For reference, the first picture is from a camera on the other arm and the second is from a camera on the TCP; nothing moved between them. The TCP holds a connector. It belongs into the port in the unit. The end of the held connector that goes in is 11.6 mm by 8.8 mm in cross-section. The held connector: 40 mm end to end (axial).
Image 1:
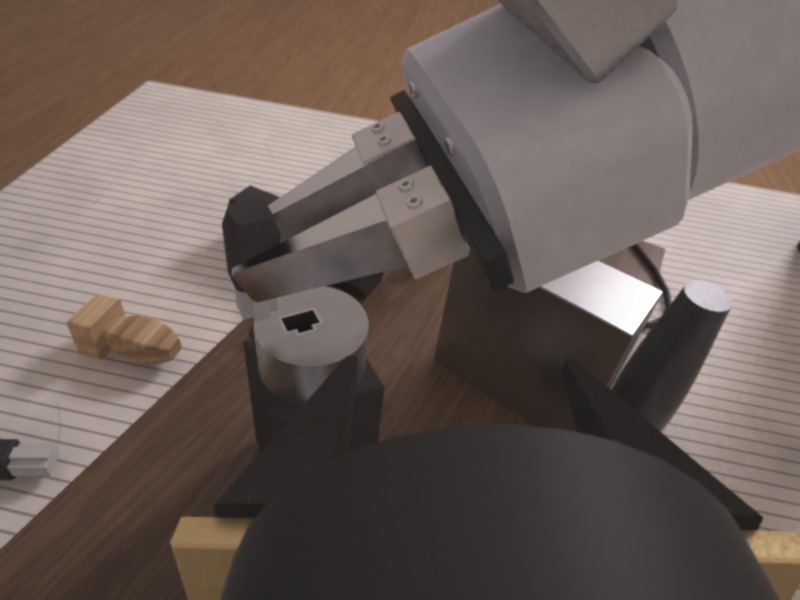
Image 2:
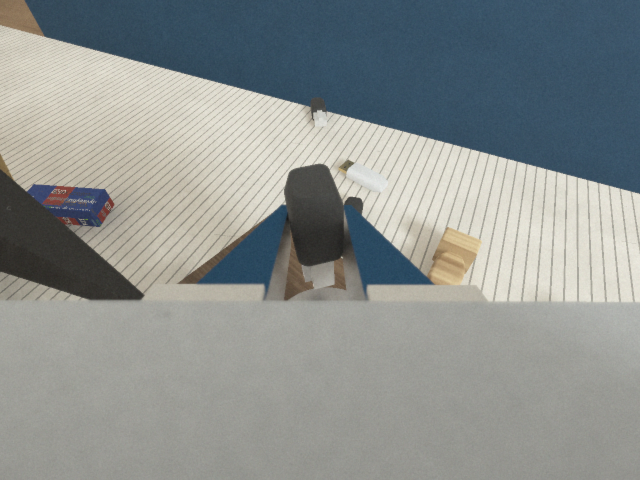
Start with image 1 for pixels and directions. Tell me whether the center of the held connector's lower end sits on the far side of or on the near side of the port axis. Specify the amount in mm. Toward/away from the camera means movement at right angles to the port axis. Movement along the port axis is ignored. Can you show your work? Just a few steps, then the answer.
Image 1: bottom at (257,308), port at (300,320)
Image 2: bottom at (320,272), port at (332,329)
Let g be the gap along the axis, d the offset away from image 1's camera, and s the offset to the right in image 1
s ≈ -14.1 mm
In image 1 it looks 4.5 mm out along the axis: 0.71 g + 0.71 d + 0.03 s = 4.5
In image 2 it looks -5.9 mm across the axis (right is positive): 1.0 d + 0.05 s = -5.9
Solving: g = 12.1 mm, d = -5.2 mm
So: 5.2 mm to the near side
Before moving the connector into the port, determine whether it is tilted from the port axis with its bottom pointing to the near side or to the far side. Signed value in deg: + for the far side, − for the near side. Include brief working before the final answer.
If it were straight, the connector would be seen about 46° from end-on
It's seen about 43° from end-on
Its rear end leans 46 - 43 = 3° to the near side, so its bottom points to the far side
So: +3
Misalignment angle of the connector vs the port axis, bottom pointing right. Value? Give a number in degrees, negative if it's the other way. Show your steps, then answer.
Bottom at (257,308)
30 mm back along its center line: (251,238)
If it were straight, that would be at (249,234)
The difference has a component of 1.8 px right
At about 3.53 px/mm, that's 1.8 / 3.53 = 0.5 mm
Its rear end leans asin(0.5 / 30) = 1° that way, so its bottom points left
So: -1
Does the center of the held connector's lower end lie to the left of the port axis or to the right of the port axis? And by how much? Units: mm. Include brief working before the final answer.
Bottom at (257,308), port at (300,320)
Gap along the axis ≈ 12.2 mm
Pushed straight in, it lands at (259,334)
Its miss has a component of 41.4 px left
Scale that way ≈ 2.93 px/mm
Offset = 41.4 / 2.93 = 14.1 mm
So: 14.1 mm left
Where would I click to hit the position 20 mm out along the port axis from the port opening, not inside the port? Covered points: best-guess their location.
(299,277)
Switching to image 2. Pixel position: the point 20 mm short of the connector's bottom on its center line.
(316,233)
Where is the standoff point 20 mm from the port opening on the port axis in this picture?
(335,299)
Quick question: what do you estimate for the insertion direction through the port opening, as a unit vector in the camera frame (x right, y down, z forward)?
[-0.01, 0.63, 0.78]
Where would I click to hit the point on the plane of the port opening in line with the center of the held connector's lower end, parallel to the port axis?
(319,291)
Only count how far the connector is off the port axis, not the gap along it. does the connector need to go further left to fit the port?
no
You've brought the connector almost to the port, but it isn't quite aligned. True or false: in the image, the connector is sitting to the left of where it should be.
True
